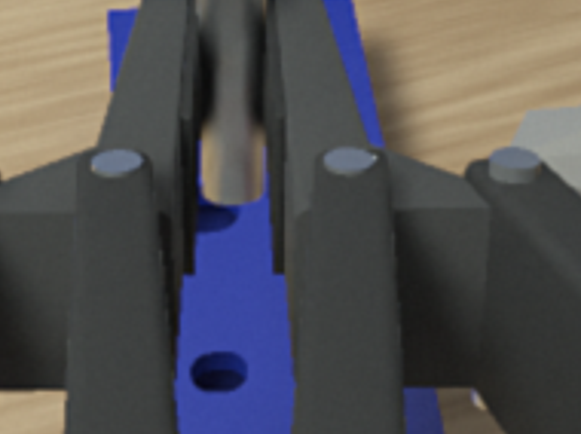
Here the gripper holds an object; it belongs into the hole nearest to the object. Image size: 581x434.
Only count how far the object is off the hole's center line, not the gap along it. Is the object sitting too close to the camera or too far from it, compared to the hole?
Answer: Too far
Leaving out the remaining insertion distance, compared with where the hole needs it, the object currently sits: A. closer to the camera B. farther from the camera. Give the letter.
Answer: B
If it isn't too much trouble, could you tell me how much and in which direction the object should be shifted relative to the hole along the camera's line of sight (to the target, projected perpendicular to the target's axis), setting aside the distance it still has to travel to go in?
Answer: 4.8 mm toward the camera
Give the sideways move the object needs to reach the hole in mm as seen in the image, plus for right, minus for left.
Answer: -2.7 mm
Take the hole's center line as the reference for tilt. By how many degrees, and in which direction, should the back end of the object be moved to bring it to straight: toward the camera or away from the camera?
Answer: 13.7°, toward the camera
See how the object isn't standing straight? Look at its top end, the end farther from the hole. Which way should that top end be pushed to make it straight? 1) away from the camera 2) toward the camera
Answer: 2
